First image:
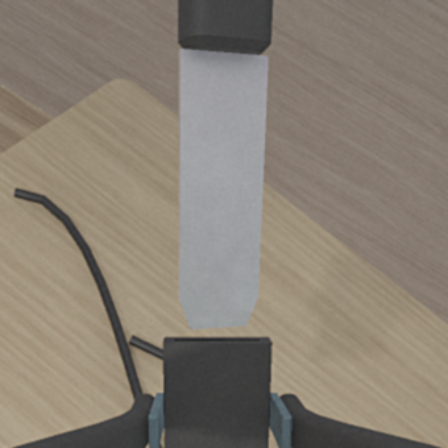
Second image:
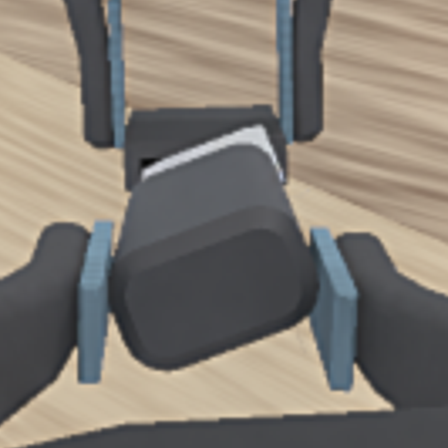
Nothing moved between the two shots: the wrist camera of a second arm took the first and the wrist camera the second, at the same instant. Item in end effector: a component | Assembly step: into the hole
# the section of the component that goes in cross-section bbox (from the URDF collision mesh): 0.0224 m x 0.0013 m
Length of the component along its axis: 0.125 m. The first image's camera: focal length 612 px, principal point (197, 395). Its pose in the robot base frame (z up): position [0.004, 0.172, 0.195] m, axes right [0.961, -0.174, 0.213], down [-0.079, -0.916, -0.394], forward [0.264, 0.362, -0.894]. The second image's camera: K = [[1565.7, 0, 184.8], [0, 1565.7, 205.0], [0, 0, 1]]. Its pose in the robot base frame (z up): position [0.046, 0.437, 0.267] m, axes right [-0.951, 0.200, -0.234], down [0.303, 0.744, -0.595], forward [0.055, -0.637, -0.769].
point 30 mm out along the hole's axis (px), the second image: (209, 195)
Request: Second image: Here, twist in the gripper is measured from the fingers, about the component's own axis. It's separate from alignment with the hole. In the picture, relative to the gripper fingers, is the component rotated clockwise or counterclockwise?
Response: It's rotated counterclockwise.
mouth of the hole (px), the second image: (205, 164)
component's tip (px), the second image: (203, 146)
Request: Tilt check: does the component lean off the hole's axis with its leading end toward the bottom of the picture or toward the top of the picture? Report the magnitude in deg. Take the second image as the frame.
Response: 2° down
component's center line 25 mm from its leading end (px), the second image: (205, 164)
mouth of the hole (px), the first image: (217, 340)
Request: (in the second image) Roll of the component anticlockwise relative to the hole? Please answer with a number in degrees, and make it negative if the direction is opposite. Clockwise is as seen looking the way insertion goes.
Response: +19
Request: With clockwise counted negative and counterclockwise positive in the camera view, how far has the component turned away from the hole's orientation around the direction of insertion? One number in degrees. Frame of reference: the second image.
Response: +19°
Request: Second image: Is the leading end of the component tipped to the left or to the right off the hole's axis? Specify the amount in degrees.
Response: 1° right
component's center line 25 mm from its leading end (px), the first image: (220, 232)
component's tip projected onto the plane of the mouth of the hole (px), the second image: (203, 142)
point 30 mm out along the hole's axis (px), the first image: (218, 229)
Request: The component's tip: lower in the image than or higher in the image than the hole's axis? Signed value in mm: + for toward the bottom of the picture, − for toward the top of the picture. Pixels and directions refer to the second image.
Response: -4.1
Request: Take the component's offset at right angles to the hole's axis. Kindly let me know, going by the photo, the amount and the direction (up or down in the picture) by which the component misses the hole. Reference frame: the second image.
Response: Up, 4.1 mm
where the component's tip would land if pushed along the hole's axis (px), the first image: (218, 343)
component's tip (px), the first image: (218, 327)
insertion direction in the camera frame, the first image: [0.00, 0.96, 0.29]
